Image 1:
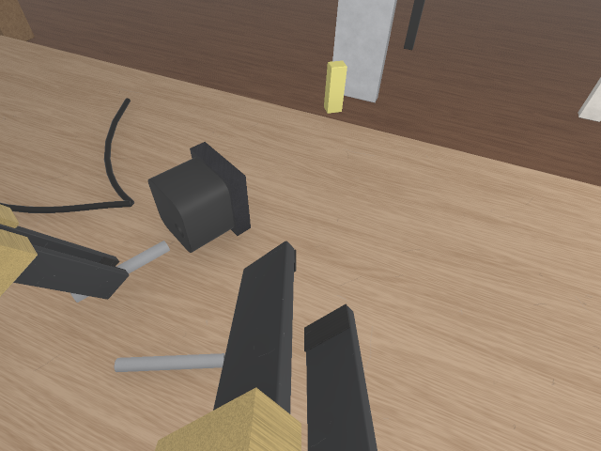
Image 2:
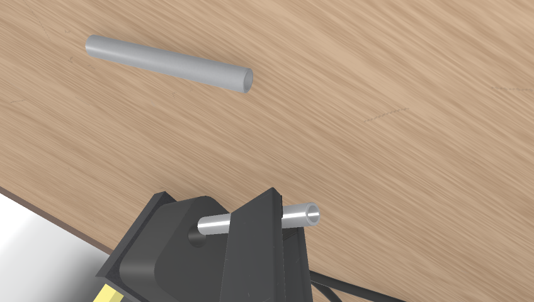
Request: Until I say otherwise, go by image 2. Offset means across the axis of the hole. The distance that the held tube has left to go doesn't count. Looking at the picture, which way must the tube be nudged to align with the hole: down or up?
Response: Down

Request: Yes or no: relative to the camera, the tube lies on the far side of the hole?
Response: No

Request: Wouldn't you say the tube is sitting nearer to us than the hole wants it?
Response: Yes

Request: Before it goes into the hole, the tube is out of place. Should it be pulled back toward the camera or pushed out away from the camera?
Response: Pushed out

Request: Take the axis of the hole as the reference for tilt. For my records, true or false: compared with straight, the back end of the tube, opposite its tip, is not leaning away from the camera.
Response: False

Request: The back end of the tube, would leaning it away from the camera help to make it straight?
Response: No

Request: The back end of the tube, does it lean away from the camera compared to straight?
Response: Yes
